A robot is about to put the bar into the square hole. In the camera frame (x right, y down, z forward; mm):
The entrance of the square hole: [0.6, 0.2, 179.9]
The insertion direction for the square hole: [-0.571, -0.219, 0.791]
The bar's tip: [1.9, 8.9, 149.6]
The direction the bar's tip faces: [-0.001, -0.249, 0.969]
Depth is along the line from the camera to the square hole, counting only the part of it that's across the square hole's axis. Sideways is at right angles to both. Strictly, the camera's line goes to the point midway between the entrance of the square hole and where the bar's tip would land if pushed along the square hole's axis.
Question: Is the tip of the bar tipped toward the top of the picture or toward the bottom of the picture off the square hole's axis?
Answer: up
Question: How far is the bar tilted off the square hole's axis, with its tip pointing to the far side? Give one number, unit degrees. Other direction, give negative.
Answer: 32
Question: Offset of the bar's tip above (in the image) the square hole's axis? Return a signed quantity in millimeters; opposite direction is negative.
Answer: -8.3
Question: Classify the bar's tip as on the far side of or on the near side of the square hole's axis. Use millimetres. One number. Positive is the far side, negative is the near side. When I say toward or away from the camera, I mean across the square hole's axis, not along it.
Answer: -14.9
